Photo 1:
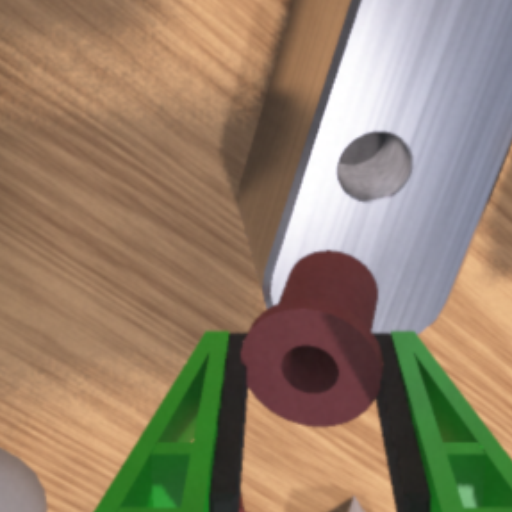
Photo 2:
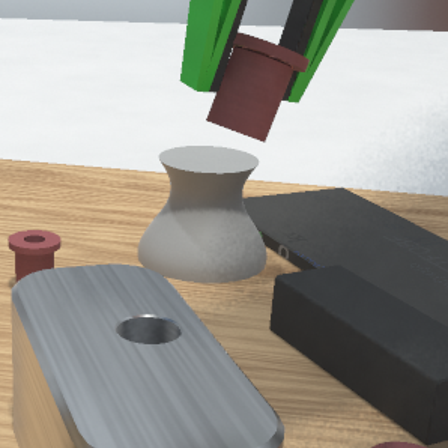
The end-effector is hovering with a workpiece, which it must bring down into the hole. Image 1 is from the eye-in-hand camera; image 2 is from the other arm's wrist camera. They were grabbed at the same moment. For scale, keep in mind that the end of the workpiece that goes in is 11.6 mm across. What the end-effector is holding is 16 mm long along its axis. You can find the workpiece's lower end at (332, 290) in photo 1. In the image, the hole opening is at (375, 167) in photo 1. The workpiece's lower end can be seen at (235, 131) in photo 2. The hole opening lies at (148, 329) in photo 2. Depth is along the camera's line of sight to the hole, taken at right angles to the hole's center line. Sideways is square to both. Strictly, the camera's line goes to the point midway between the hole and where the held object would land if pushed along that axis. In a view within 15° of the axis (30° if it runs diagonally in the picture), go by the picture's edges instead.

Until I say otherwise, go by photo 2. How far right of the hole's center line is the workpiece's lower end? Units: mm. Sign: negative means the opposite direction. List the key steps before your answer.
Leading end at (235, 131), hole at (148, 329)
Gap along the axis ≈ 37.4 mm
Pushed straight in, it lands at (219, 316)
Its miss has a component of 70.2 px right
Scale that way ≈ 5.09 px/mm
Offset = 70.2 / 5.09 = 13.8 mm
Answer: 13.8
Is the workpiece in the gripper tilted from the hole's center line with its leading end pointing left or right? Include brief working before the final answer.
Leading end at (235, 131)
10 mm back along its center line: (255, 78)
If it were straight, that would be at (239, 76)
The difference has a component of 16.7 px right
At about 5.6 px/mm, that's 16.7 / 5.6 = 3.0 mm
Its rear end leans asin(3.0 / 10) = 17° that way, so its leading end points left
Answer: Left
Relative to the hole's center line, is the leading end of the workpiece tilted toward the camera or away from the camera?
Toward
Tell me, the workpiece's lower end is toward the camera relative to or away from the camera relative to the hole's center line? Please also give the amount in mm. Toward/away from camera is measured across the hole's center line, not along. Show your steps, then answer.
Photo 2: leading end at (235, 131), hole at (148, 329)
Photo 1: leading end at (332, 290), hole at (375, 167)
Let g be the gap along the axis, d the offset away from photo 2's camera, and s the offset to the right in photo 2
s ≈ 13.8 mm
In photo 2 it looks 37.0 mm out along the axis: 0.9 g + 0.43 d - 0.02 s = 37.0
In photo 1 it looks -12.7 mm across the axis (right is positive): -0.93 d - 0.38 s = -12.7
Solving: g = 37.6 mm, d = 8.0 mm
Answer: Away, 8.0 mm
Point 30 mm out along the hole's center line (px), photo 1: (433, 260)
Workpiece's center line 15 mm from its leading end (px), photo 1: (311, 363)
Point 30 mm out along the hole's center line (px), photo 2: (155, 179)
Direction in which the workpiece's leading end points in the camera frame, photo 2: [-0.34, 0.91, 0.23]
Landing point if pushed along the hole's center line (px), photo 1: (280, 164)
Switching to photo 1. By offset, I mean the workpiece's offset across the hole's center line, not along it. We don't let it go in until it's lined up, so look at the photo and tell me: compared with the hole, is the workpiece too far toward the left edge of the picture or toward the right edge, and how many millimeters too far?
Toward the left edge, 13.5 mm
